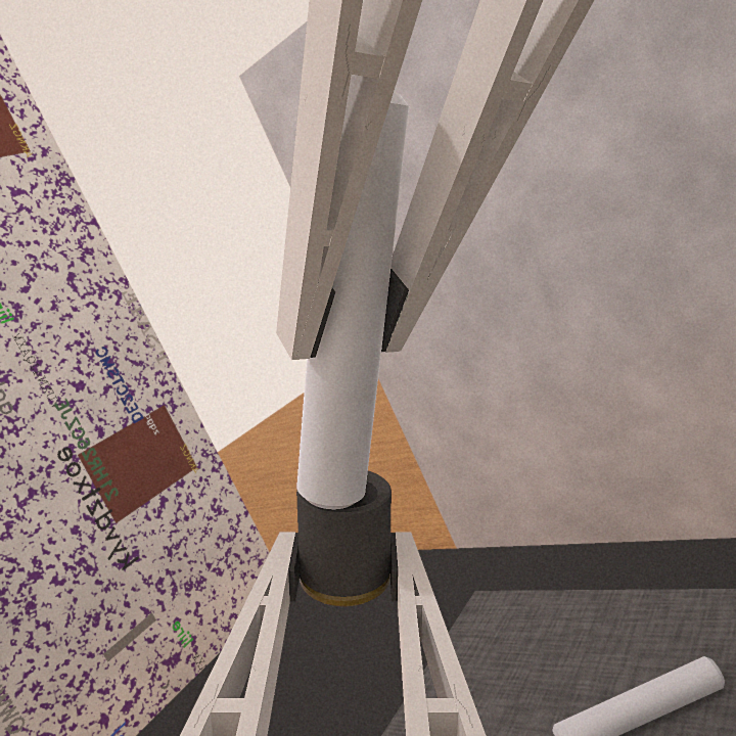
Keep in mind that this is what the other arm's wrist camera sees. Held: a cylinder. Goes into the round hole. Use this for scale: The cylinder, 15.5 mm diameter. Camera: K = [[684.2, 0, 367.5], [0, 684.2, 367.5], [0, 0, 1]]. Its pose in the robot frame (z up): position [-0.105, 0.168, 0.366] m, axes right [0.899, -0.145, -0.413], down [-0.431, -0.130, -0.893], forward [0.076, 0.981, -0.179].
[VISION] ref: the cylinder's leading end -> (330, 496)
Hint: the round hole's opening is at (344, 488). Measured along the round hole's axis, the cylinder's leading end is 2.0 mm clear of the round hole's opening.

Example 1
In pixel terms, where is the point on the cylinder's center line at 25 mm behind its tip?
(340, 393)
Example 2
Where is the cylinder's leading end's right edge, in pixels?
(355, 497)
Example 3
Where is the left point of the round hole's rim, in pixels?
(310, 489)
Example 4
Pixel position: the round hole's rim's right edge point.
(377, 487)
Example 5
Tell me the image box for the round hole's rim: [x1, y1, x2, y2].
[310, 472, 377, 505]
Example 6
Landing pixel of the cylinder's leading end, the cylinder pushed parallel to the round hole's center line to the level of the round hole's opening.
(330, 503)
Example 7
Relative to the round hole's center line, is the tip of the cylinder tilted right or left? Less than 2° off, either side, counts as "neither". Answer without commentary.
left
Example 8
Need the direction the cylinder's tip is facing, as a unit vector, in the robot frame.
[-0.47, 0.20, -0.86]
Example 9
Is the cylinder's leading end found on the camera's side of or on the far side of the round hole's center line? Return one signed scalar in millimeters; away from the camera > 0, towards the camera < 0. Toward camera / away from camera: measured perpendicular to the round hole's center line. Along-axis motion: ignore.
-7.0
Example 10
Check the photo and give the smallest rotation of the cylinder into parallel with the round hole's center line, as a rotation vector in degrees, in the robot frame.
[-1, -6, -1]
